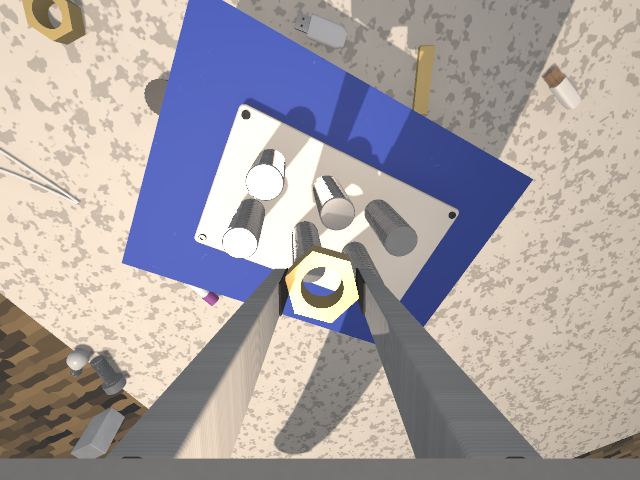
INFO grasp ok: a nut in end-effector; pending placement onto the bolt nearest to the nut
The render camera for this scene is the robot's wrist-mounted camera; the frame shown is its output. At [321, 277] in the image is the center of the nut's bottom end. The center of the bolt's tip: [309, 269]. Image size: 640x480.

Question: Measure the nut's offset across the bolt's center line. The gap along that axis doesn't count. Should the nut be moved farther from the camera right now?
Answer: Yes
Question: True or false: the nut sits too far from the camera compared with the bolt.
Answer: False
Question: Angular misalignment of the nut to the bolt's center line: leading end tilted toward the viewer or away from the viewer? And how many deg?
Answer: 15° away
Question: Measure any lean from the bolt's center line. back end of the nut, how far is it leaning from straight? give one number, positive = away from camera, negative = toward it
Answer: -15°
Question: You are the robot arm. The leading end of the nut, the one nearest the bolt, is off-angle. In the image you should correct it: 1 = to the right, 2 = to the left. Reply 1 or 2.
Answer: 2
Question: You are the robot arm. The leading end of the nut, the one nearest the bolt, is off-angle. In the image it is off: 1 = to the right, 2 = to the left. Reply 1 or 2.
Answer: 1
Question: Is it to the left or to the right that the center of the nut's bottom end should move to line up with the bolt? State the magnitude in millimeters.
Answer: 6.3 mm left
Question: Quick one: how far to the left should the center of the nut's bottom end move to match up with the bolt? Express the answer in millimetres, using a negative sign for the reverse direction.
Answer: 6.3
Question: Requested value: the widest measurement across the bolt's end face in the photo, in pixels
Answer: 31
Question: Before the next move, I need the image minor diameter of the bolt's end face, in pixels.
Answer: 27
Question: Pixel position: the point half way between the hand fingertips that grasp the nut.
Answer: [322, 281]
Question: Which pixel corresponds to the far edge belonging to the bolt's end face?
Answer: [311, 282]
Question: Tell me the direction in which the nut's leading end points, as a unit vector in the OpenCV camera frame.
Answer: [0.00, -0.17, 0.99]
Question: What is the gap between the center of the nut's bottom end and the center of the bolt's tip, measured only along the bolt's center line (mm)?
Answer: 14.9
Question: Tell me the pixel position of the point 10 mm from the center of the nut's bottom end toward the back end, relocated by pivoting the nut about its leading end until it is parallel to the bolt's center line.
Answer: [323, 288]
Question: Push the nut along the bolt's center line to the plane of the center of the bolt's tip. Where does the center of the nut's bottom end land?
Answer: [319, 264]
